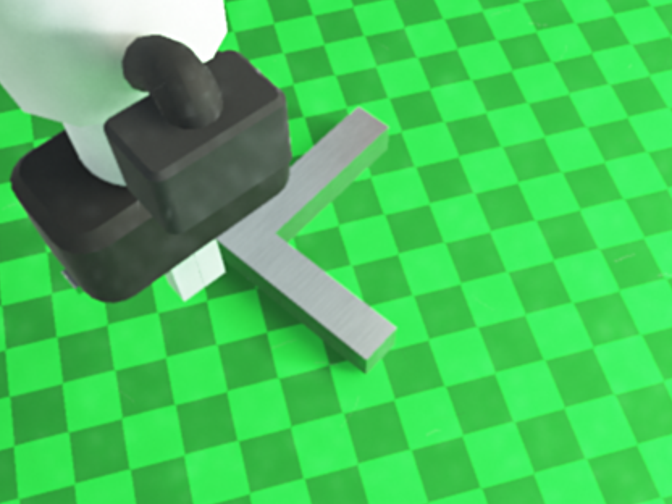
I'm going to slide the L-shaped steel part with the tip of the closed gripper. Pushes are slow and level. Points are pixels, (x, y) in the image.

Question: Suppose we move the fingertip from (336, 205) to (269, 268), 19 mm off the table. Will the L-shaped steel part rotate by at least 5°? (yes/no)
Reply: no
